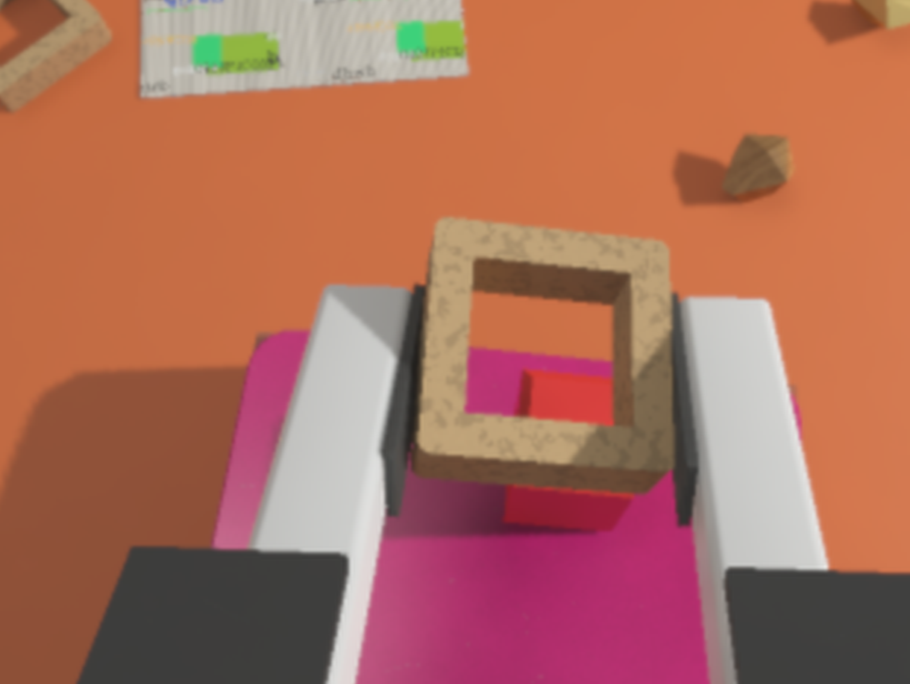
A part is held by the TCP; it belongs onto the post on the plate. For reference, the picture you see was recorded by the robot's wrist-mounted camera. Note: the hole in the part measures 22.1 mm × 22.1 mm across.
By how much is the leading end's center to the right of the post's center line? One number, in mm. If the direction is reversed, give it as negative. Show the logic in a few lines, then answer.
Leading end at (536, 370), post at (578, 428)
Gap along the axis ≈ 47.0 mm
Pushed straight on, it lands at (517, 453)
Its miss has a component of 50.9 px to the left
Scale that way ≈ 5.65 px/mm
Offset = 50.9 / 5.65 = 9.0 mm
So: -9.0
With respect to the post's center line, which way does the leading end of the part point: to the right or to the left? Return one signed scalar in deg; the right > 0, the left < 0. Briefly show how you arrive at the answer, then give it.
Leading end at (536, 370)
10 mm back along its center line: (549, 343)
If it were straight, that would be at (541, 346)
The difference has a component of 6.8 px to the right
At about 7.48 px/mm, that's 6.8 / 7.48 = 0.9 mm
Its tail end leans asin(0.9 / 10) = 5° that way, so its leading end points to the left
So: -5
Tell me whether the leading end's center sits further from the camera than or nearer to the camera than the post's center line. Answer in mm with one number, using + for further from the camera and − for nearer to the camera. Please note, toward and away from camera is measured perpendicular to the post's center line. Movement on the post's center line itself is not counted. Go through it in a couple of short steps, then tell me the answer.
Leading end at (536, 370), post at (578, 428)
Gap along the axis ≈ 47.0 mm
Pushed straight on, it lands at (517, 453)
Its miss has a component of 42.5 px nearer to the camera
Scale that way ≈ 5.56 px/mm
Offset = 42.5 / 5.56 = 7.6 mm
So: -7.6
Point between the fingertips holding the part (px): (545, 317)
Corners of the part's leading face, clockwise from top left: (427, 252), (647, 275), (652, 496), (409, 477)
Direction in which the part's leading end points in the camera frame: [-0.18, 0.49, 0.85]
